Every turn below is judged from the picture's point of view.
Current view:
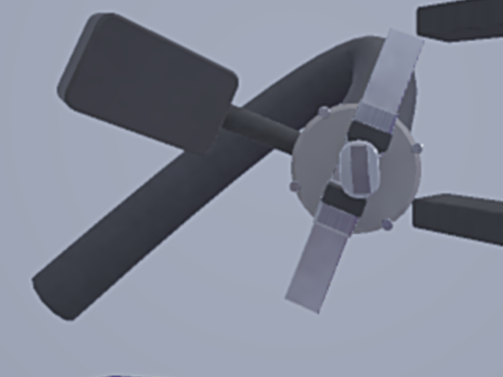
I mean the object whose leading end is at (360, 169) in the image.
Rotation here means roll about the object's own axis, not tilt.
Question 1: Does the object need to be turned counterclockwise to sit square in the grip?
no
